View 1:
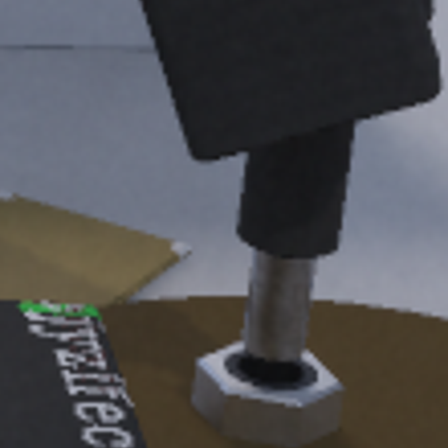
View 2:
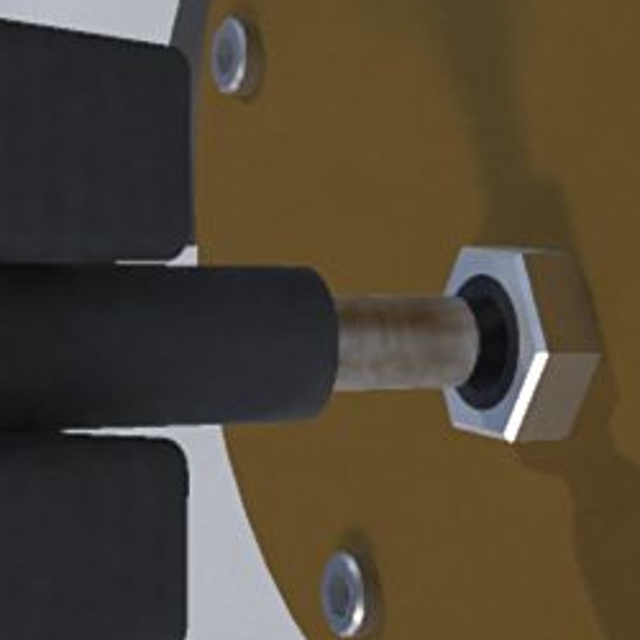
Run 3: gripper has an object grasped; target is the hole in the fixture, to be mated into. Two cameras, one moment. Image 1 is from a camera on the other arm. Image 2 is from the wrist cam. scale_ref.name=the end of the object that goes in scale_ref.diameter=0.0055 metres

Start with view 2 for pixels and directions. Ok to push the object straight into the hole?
Yes. It's lined up and straight, so slide it straight in.
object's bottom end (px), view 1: [271, 356]
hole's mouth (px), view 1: [270, 369]
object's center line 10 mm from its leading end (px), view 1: [286, 248]
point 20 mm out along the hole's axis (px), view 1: [300, 154]
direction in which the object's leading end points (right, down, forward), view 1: [-0.10, 0.96, 0.25]
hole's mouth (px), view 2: [481, 342]
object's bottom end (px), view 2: [464, 341]
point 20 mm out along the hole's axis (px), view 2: [176, 345]
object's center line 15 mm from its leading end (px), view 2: [238, 344]
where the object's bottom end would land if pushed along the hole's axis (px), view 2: [482, 341]
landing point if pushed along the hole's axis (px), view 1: [269, 369]
